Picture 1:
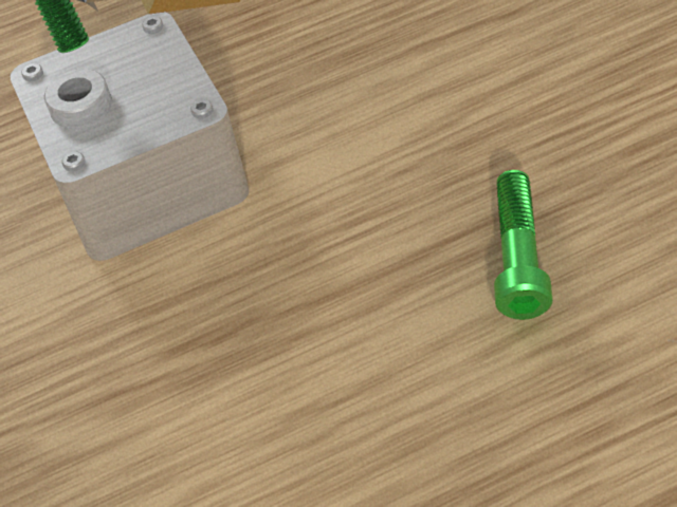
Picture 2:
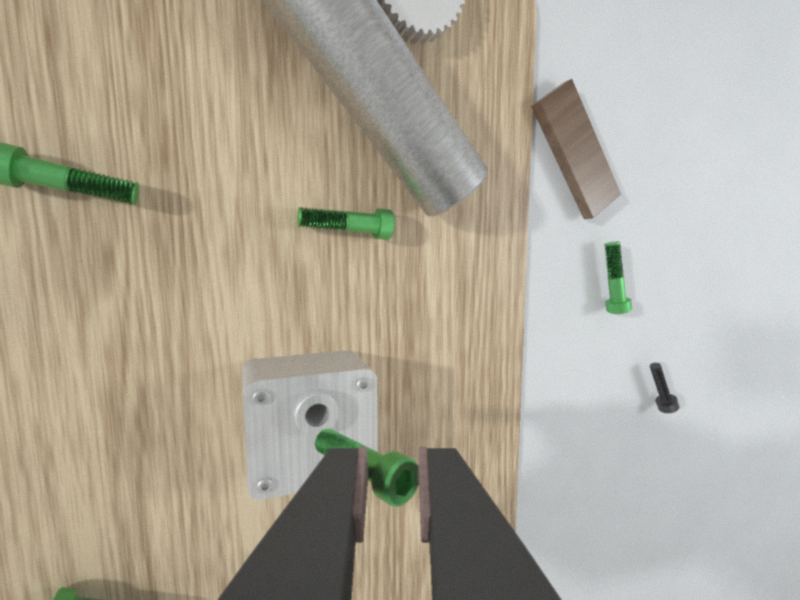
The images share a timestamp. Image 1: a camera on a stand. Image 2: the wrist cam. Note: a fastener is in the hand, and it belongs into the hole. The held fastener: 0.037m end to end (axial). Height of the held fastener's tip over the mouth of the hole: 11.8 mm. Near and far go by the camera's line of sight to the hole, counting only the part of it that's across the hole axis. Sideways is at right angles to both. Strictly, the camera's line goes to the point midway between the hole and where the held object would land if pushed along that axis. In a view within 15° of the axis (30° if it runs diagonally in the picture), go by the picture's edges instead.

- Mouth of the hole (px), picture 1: (74, 89)
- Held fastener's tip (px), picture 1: (74, 45)
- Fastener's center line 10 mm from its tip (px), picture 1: (55, 5)
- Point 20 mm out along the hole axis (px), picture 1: (49, 23)
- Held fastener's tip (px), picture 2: (324, 440)
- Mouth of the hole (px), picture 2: (317, 415)
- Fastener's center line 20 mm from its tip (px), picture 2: (363, 461)
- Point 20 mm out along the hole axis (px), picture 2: (329, 441)
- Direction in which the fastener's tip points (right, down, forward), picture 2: [-0.68, -0.05, 0.73]
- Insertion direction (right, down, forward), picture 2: [-0.36, -0.14, 0.92]
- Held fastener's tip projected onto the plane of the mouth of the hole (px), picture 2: (318, 425)
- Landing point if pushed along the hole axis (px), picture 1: (88, 83)

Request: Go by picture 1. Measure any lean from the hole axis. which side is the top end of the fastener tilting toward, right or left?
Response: left

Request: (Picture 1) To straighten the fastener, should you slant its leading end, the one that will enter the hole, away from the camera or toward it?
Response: away

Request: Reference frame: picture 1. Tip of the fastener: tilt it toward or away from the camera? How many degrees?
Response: Away, 22°

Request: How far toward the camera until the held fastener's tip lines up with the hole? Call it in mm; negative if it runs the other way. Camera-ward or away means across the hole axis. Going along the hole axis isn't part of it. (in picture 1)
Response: 0.4

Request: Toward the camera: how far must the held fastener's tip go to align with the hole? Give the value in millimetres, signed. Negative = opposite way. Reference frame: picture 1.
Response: 0.4
